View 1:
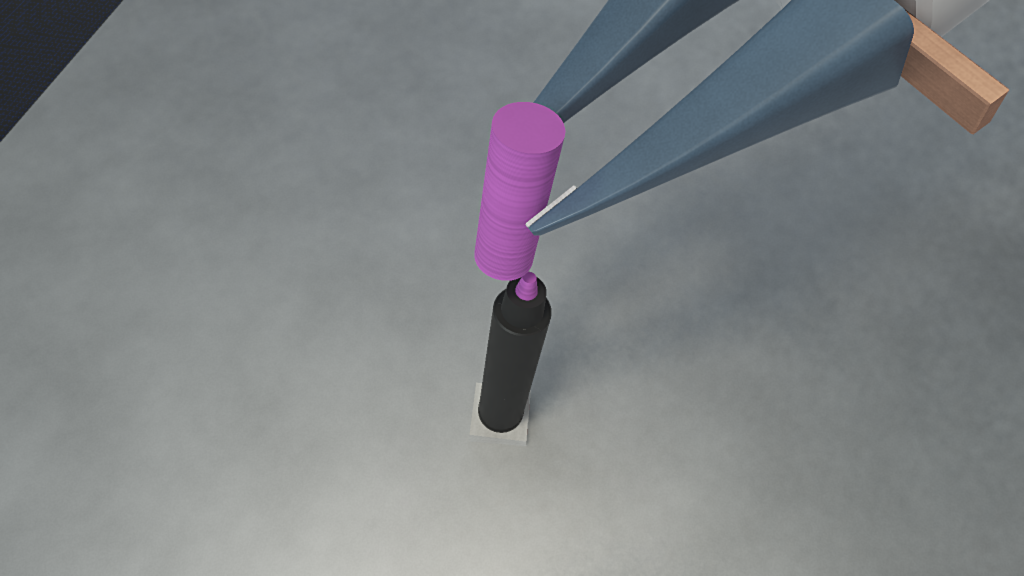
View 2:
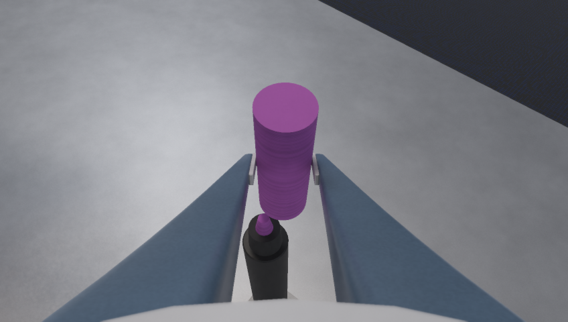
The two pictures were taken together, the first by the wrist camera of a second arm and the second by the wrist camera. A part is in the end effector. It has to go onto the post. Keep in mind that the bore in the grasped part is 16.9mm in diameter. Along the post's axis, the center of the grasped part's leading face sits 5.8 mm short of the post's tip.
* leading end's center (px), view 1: [503, 256]
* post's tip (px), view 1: [529, 277]
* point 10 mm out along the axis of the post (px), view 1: [533, 260]
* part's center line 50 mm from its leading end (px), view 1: [524, 148]
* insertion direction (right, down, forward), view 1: [-0.10, 0.53, 0.84]
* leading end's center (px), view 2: [282, 199]
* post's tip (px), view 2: [263, 218]
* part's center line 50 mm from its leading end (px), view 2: [285, 122]
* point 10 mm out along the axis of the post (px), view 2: [262, 206]
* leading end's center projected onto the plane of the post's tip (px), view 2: [282, 206]
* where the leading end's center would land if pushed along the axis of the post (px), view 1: [502, 266]
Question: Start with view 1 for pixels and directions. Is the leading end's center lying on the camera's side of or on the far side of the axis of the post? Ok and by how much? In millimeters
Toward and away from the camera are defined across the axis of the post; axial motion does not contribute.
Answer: far side, 2.4 mm
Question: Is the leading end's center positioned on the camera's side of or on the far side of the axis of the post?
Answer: far side
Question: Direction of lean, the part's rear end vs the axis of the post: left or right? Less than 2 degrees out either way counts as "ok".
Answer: ok
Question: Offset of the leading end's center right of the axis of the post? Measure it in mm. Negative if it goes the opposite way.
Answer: -9.7
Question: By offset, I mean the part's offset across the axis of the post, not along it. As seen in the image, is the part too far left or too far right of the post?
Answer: Too far left
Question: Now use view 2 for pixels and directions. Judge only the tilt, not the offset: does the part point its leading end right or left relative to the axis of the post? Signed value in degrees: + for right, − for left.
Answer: -1
